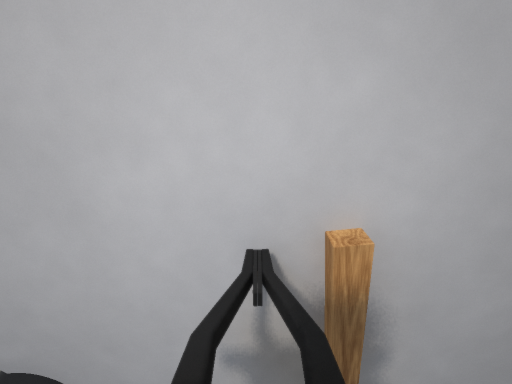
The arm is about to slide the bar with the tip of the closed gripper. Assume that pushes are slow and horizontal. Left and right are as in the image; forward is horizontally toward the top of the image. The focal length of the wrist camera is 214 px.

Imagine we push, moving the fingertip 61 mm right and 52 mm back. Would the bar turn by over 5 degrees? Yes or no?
Yes

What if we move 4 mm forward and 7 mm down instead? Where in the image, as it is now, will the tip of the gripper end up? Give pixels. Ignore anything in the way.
(257, 243)

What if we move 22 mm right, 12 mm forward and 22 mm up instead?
(301, 264)

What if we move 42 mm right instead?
(326, 255)
